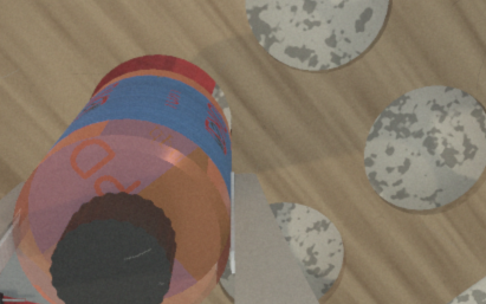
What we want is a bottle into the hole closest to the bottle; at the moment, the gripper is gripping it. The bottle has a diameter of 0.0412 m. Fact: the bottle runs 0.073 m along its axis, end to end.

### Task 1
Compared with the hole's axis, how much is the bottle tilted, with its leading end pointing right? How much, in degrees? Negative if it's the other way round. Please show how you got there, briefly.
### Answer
Leading end at (156, 142)
50 mm back along its center line: (130, 217)
If it were straight, that would be at (139, 214)
The difference has a component of 8.7 px left
At about 4.98 px/mm, that's 8.7 / 4.98 = 1.7 mm
Its tail end leans asin(1.7 / 50) = 2° that way, so its leading end points right
Answer: 2
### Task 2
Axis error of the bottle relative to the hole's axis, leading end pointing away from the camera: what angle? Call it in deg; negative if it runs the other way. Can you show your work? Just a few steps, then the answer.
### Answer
Leading end at (156, 142)
50 mm back along its center line: (130, 217)
If it were straight, that would be at (139, 214)
The difference has a component of 4.7 px away from the camera
At about 4.5 px/mm, that's 4.7 / 4.5 = 1.0 mm
Its tail end leans asin(1.0 / 50) = 1° that way, so its leading end points toward the camera
Answer: -1
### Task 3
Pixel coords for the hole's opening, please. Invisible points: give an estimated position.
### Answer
(159, 126)
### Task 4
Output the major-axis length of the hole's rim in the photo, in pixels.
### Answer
146 px
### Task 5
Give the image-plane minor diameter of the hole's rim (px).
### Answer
138 px
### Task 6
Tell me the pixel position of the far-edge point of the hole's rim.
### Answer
(144, 191)
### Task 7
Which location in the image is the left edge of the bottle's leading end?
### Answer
(88, 125)
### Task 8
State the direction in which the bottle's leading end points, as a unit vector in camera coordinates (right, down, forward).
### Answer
[-0.06, -0.34, 0.94]
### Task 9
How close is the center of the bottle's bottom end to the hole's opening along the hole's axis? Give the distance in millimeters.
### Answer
15.3 mm
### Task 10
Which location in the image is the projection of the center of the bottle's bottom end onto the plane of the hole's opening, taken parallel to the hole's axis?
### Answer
(159, 126)
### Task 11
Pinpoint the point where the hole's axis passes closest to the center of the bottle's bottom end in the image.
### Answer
(156, 141)
